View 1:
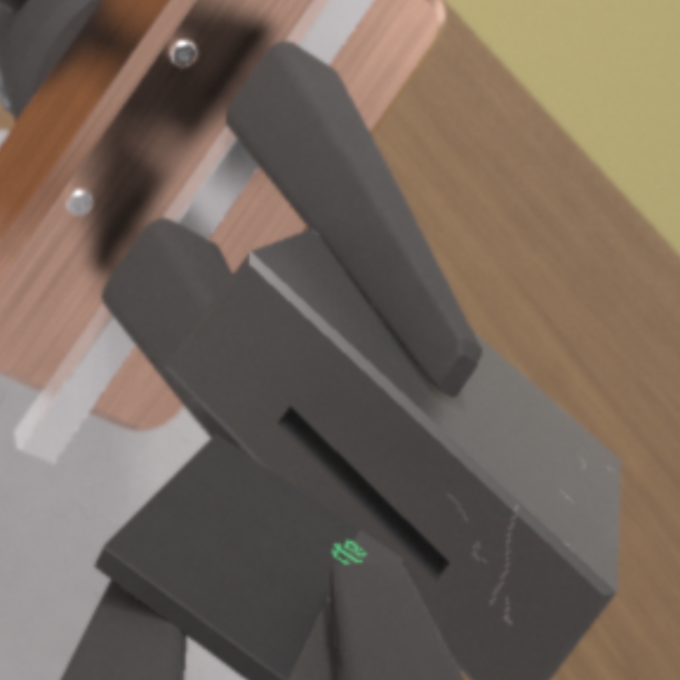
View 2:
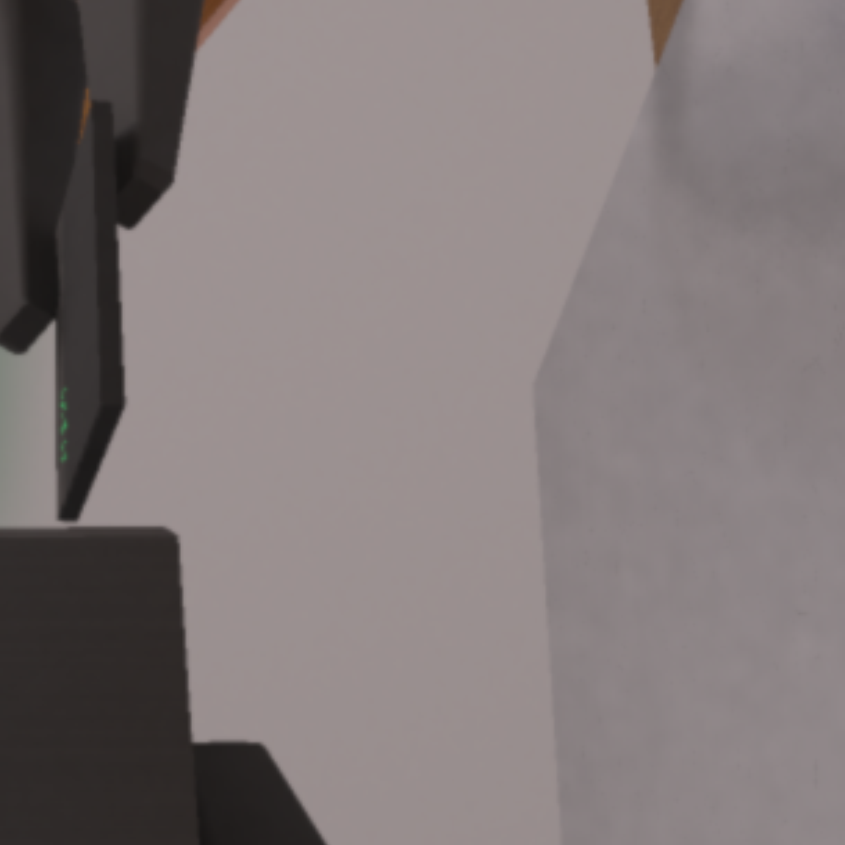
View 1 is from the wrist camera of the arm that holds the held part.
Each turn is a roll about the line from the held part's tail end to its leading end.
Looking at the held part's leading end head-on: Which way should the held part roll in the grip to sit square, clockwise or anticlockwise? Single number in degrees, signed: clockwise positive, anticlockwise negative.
27
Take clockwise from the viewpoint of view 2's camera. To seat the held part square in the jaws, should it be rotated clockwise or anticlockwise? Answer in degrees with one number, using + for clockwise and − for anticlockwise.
27
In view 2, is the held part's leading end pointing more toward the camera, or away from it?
Toward
